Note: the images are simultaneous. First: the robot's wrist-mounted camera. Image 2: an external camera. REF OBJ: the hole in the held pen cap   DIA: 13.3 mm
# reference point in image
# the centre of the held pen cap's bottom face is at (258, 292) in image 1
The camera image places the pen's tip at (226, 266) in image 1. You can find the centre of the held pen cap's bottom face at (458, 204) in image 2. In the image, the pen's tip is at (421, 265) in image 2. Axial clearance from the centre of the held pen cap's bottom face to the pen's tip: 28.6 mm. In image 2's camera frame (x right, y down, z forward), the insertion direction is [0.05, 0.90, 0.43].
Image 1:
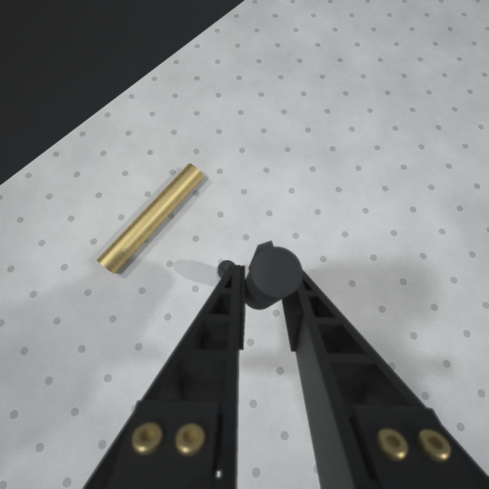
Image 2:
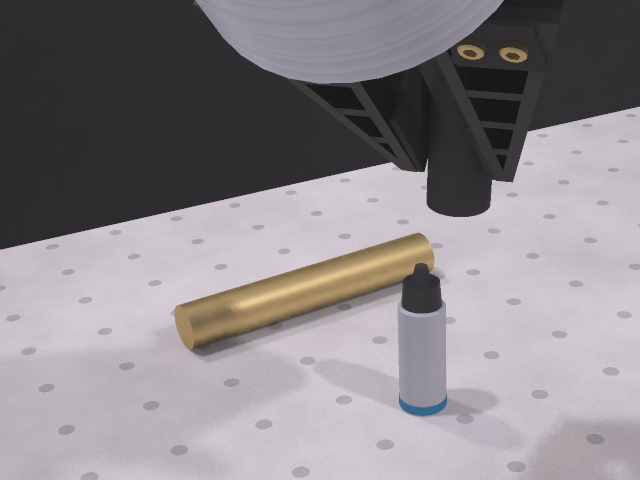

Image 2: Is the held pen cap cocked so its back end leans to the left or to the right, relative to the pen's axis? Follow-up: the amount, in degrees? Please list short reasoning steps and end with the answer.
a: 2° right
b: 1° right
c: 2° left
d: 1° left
Lower end at (458, 204)
20 mm back along its center line: (461, 130)
If it were straight, that would be at (458, 129)
The difference has a component of 3.3 px to the right
At about 4.09 px/mm, that's 3.3 / 4.09 = 0.8 mm
Its back end leans asin(0.8 / 20) = 2° that way, so its lower end points to the left
=> a
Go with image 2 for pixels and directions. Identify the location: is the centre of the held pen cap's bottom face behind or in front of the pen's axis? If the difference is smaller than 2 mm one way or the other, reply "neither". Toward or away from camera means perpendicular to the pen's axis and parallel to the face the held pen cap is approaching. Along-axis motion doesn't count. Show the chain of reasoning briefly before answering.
Image 2: lower end at (458, 204), pen at (421, 265)
Image 1: lower end at (258, 292), pen at (226, 266)
Let g be the gap along the axis, d the offset away from image 2's camera, and s the offset to the right in image 2
s ≈ 10.0 mm
In image 2 it looks 15.6 mm out along the axis: 0.89 g + 0.45 d - 0.01 s = 15.6
In image 1 it looks -13.5 mm out along the axis: 0.22 g + 0.96 d + 0.15 s = -13.5
Solving: g = 28.9 mm, d = -22.2 mm
=> In front
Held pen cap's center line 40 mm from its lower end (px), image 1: (272, 276)
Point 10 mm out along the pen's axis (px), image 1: (226, 262)
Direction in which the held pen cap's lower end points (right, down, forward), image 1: [-0.06, 0.28, 0.96]
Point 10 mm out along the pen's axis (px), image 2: (420, 233)
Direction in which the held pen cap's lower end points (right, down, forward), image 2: [0.02, 0.89, 0.45]
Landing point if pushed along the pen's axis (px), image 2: (457, 303)
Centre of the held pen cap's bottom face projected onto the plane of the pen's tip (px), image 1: (255, 299)
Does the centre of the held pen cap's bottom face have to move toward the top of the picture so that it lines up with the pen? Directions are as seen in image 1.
Yes
